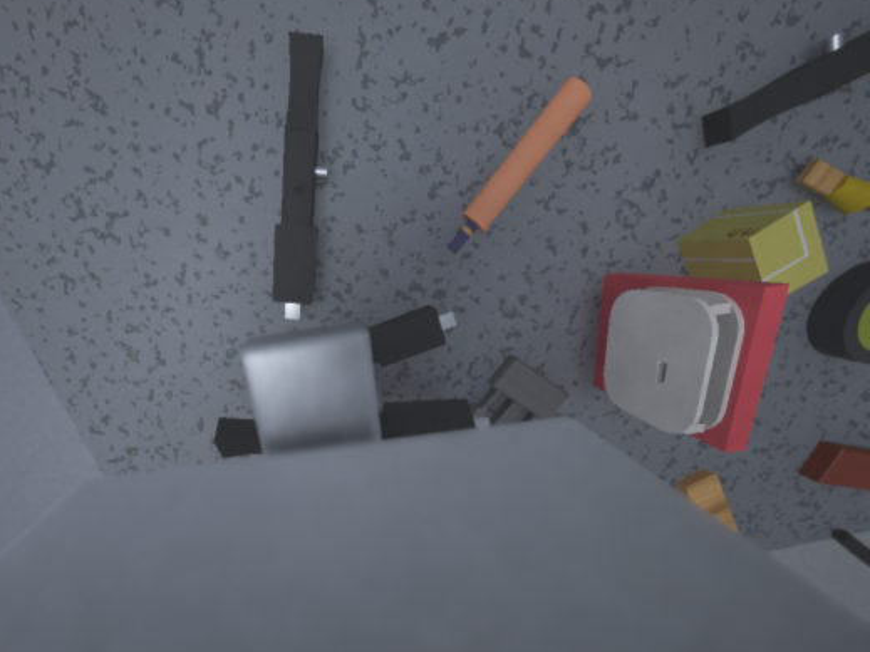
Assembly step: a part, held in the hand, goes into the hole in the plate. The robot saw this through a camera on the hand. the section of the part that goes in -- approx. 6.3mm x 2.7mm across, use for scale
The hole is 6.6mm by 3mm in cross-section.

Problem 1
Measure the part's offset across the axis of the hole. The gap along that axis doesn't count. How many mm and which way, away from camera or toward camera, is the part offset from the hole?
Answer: 2.1 mm away from the camera.
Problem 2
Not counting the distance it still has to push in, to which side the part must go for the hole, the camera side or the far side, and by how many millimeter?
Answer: To the camera side, 2.1 mm.
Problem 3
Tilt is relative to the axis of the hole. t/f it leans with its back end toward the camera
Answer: true
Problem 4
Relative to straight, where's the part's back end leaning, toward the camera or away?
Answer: It's leaning toward the camera.
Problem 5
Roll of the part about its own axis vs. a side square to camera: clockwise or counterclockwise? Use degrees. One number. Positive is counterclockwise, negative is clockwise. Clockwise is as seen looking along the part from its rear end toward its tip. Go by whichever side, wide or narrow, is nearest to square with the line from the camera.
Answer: 33.4
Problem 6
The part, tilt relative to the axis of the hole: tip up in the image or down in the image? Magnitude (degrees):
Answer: down, 4.9°
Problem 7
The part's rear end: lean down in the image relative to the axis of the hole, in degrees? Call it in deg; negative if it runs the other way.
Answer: -4.9
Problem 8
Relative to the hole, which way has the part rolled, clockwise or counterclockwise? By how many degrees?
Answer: clockwise, 30.0°
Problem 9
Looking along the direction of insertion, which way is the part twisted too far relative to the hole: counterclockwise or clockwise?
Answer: clockwise
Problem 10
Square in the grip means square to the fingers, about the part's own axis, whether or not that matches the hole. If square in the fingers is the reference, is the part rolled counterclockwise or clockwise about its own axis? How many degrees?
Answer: clockwise, 30.0°
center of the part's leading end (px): (486, 425)
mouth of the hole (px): (661, 371)
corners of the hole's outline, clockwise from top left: (659, 361), (666, 363), (663, 382), (656, 379)
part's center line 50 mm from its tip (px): (339, 432)
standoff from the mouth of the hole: 57.8 mm
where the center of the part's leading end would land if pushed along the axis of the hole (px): (662, 402)
